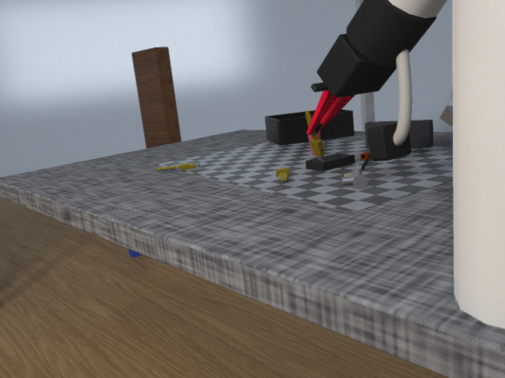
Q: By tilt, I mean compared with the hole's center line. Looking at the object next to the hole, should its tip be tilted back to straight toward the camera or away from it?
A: Its tip should be tilted back toward the camera.

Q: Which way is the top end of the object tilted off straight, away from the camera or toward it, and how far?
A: Toward the camera, 12.6 degrees

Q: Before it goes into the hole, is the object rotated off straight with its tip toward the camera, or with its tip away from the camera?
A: It's rotated with its tip away from the camera.

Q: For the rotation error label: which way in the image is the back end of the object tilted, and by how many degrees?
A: Left, 10.9°
